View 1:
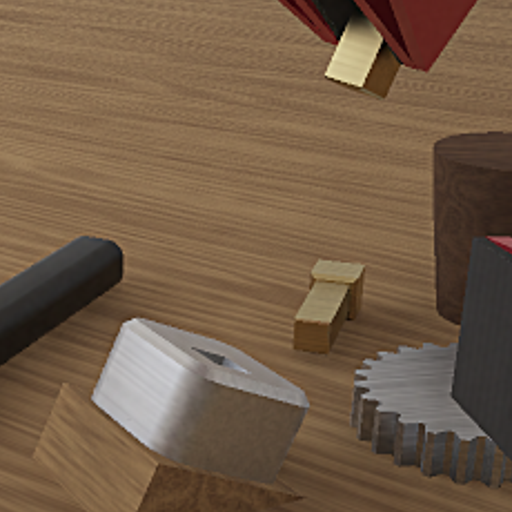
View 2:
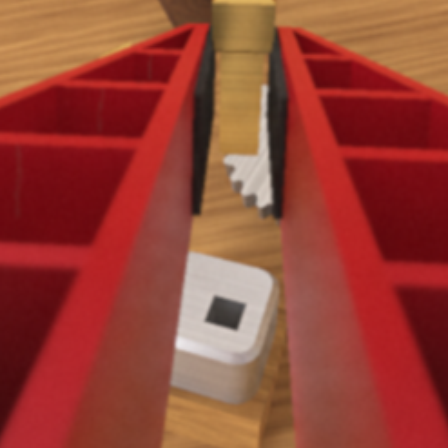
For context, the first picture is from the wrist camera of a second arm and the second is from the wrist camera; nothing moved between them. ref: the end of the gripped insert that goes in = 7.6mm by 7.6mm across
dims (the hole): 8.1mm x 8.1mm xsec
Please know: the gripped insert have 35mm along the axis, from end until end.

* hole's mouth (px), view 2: [225, 312]
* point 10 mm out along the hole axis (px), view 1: [243, 308]
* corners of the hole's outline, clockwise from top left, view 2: [214, 295], [246, 303], [237, 331], [203, 321]

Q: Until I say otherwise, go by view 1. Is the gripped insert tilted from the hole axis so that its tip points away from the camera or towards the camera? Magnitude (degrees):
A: 0°
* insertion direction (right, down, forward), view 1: [-0.36, 0.91, 0.21]

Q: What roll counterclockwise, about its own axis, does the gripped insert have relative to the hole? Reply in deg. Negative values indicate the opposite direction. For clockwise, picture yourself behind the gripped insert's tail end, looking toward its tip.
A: 15
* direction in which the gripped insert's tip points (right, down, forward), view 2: [0.01, 0.82, 0.57]
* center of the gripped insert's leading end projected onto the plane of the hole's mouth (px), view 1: [229, 365]
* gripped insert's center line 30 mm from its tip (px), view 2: [243, 10]
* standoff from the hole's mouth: 51.0 mm
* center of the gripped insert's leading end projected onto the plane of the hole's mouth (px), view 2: [233, 311]
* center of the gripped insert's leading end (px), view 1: [353, 89]
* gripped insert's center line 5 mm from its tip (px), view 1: [366, 60]
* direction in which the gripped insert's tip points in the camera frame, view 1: [-0.36, 0.91, 0.21]
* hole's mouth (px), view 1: [220, 360]
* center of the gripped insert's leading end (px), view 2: [239, 144]
